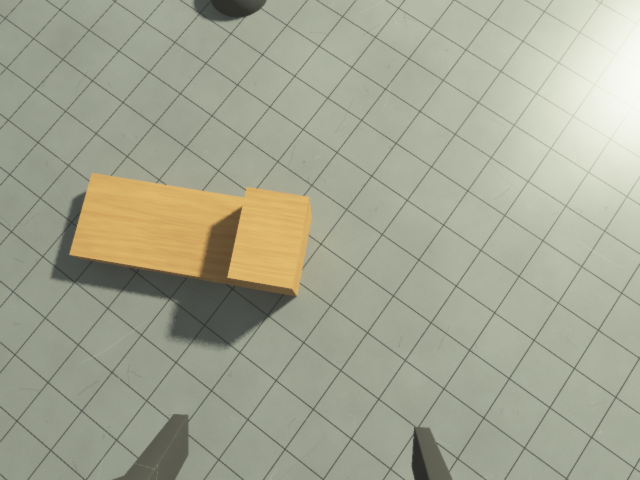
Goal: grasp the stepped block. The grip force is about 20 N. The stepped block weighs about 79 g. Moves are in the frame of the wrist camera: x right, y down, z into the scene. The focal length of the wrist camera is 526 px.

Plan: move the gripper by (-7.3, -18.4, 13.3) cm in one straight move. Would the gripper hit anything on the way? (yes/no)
no
